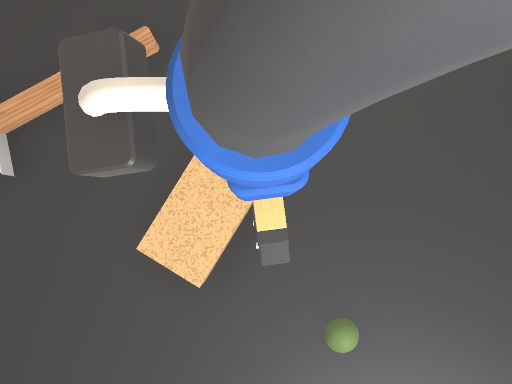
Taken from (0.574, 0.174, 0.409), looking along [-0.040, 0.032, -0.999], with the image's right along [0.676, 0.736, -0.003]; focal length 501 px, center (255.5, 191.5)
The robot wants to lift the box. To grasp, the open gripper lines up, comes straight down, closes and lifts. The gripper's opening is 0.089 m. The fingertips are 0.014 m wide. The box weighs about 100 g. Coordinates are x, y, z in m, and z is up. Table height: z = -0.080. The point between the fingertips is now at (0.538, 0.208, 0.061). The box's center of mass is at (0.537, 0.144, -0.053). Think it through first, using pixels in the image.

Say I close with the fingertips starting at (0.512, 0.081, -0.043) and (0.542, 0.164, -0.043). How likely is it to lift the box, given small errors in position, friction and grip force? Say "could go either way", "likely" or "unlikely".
Open fingertips: (134, 236) and (225, 198)
Their height above the table: 0.037 m
Way in: a finger hits the box at (223, 190).
Answer: unlikely
